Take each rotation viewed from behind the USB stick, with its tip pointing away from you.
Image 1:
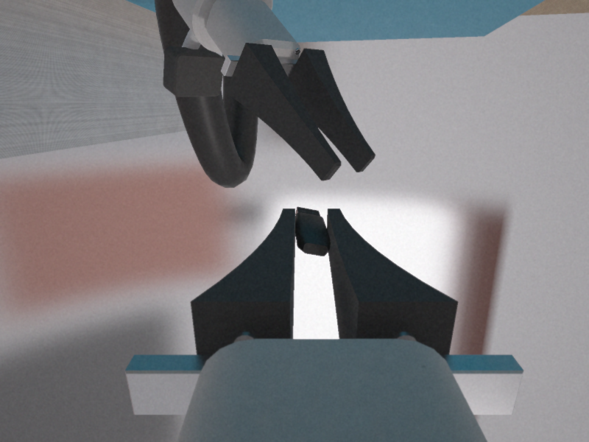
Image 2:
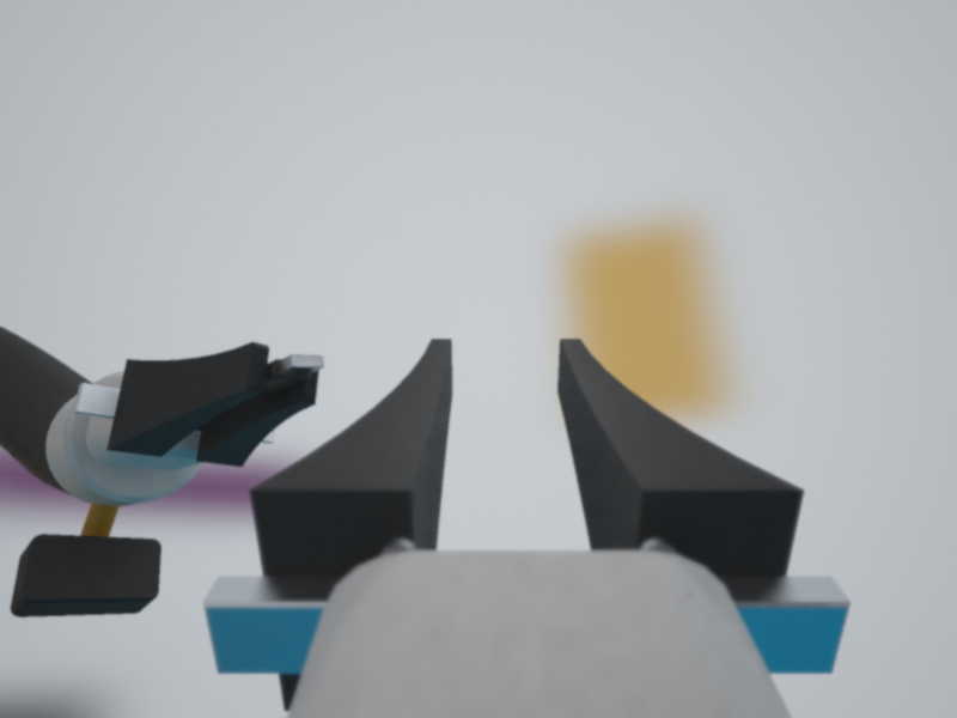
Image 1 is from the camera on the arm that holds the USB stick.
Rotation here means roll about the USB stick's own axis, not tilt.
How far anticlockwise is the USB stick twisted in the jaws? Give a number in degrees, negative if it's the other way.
-12
